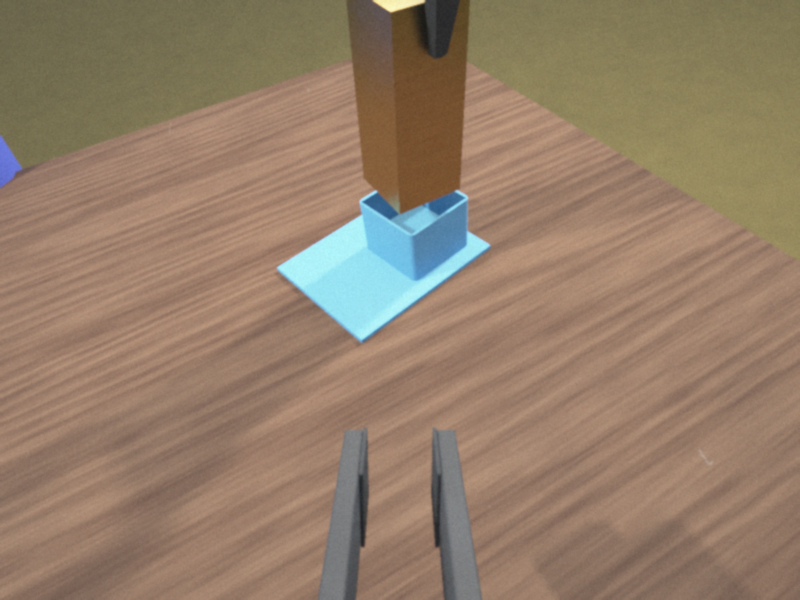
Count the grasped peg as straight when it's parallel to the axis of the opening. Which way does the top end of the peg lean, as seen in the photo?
Right
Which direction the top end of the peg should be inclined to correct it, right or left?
It should be inclined to the left.
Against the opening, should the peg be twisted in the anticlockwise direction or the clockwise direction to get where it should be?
anticlockwise
